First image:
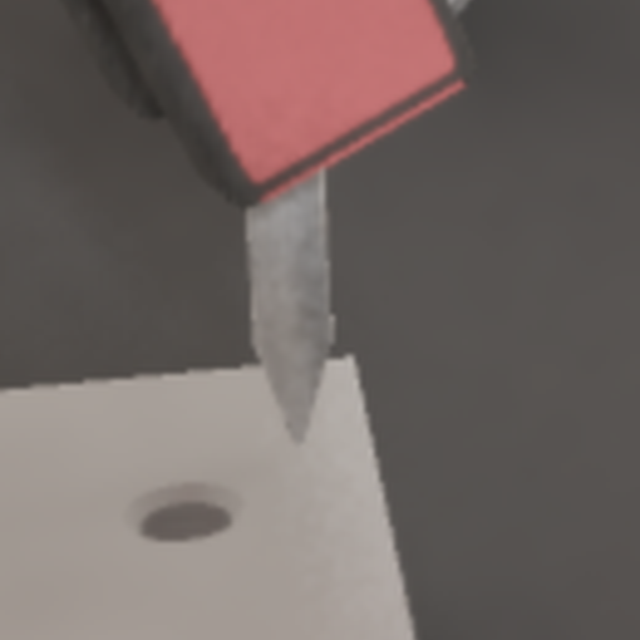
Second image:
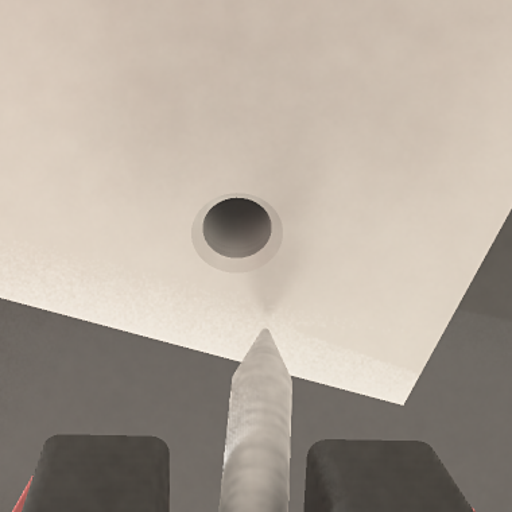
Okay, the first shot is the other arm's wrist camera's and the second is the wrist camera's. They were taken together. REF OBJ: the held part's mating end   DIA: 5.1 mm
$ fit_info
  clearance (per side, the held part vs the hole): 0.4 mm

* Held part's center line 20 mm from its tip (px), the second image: (255, 483)
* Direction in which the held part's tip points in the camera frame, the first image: [-0.04, 0.87, 0.48]
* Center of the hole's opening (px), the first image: (184, 511)
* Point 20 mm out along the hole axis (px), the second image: (236, 373)
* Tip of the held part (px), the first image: (298, 441)
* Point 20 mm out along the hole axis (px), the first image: (154, 231)
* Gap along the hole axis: 2 mm
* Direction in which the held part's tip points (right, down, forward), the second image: [0.12, -0.62, 0.77]
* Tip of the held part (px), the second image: (265, 331)
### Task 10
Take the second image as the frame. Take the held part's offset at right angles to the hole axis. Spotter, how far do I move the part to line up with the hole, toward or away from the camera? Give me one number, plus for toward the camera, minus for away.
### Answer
+9 mm
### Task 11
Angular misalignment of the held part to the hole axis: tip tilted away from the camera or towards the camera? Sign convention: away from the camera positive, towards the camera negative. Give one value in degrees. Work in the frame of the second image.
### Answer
0
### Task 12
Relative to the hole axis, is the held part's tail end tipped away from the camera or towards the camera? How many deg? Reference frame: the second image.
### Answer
0°
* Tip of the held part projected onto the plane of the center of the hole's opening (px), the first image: (300, 462)
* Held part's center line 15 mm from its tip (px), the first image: (287, 242)
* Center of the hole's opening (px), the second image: (237, 234)
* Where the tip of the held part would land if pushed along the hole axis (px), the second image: (265, 321)
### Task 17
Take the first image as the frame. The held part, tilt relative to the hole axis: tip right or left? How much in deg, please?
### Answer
Left, 1°
